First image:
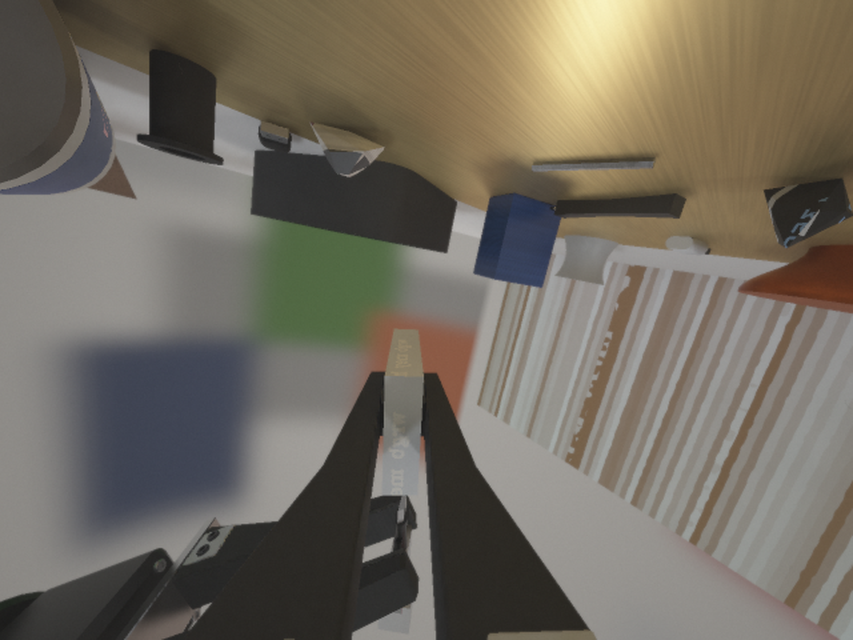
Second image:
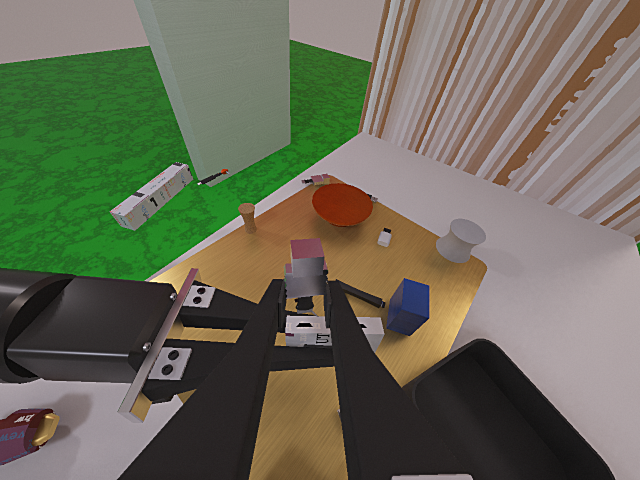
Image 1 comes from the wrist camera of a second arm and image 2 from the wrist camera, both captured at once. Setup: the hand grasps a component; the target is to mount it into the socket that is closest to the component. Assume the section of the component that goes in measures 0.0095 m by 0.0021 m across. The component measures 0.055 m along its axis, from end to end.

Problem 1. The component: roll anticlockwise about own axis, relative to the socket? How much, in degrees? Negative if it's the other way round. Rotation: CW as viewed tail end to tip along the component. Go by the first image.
+9
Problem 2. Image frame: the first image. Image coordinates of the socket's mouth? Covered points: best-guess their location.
(399, 472)
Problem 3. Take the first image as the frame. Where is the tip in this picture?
(402, 502)
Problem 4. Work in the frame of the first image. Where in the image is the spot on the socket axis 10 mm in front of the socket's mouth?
(398, 494)
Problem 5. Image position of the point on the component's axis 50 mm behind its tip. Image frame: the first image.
(397, 603)
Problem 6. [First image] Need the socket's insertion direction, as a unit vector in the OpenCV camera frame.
[0.05, -0.98, -0.21]
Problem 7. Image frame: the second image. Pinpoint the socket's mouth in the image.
(304, 324)
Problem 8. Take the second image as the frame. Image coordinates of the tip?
(304, 311)
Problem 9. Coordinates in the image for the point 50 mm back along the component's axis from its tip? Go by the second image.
(306, 255)
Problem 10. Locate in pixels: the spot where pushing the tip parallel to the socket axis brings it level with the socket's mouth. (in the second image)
(304, 322)
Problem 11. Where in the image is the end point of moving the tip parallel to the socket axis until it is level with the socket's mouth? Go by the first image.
(404, 472)
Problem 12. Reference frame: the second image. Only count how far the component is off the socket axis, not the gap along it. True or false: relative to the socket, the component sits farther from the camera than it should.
True
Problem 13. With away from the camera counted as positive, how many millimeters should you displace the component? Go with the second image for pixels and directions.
-2 mm
